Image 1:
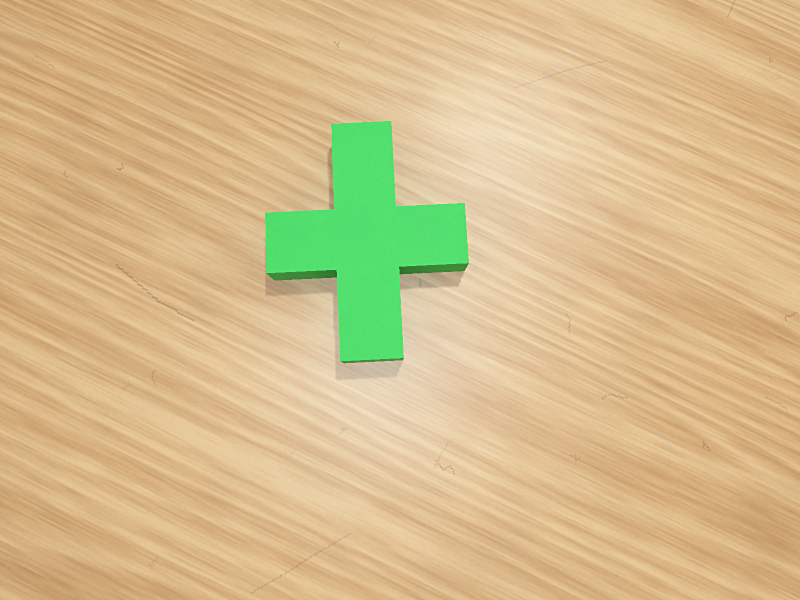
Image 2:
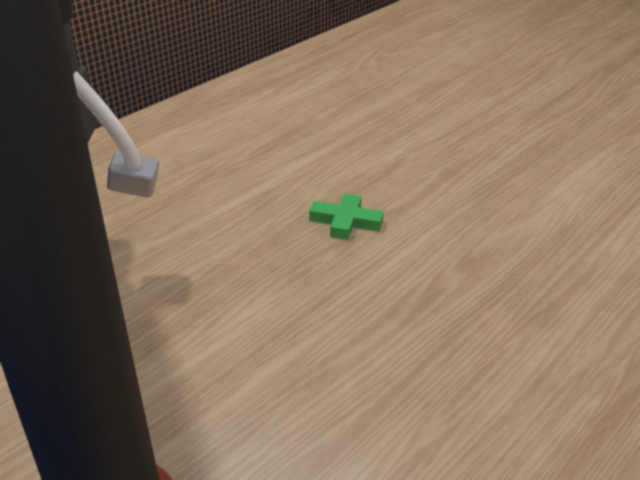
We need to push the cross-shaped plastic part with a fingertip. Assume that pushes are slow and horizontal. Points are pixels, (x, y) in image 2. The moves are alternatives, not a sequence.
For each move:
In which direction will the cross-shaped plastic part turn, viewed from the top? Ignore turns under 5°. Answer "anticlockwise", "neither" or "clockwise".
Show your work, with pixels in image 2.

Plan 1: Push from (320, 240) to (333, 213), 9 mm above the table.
Center of mass: (346, 215)
Looking along the push, its line passes 13 mm left of the center of mass.
Pushing on the left turns it clockwise.
Answer: clockwise

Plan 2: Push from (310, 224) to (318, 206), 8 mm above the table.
Center of mass: (346, 215)
Looking along the push, its line passes 32 mm left of the center of mass.
Pushing on the left turns it clockwise.
Answer: clockwise

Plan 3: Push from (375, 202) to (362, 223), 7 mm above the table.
Center of mass: (346, 215)
Looking along the push, its line passes 21 mm left of the center of mass.
Pushing on the left turns it clockwise.
Answer: clockwise
